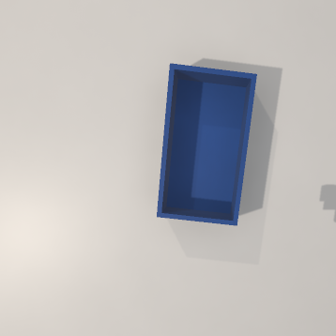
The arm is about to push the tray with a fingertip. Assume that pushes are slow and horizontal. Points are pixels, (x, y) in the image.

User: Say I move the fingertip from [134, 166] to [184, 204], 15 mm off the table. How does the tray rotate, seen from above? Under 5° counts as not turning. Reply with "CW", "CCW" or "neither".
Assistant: CCW
